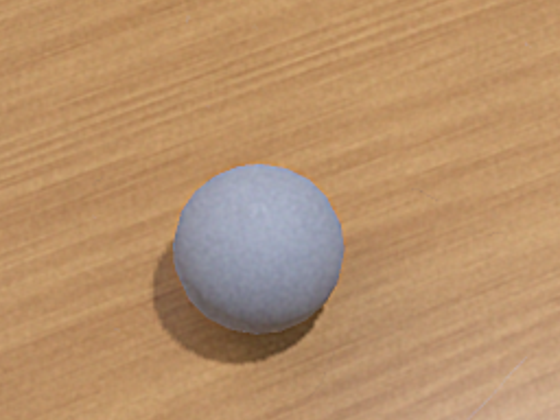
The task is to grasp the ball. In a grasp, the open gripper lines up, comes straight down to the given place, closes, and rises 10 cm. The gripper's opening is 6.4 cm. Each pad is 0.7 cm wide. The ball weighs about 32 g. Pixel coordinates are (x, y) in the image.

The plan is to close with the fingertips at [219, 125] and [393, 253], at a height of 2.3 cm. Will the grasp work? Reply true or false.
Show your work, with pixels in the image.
Way in: clear.
The fingers overlap it by 1.4 cm from their tips.
They only catch its edge, so the first finger pushes it aside.
Answer: false
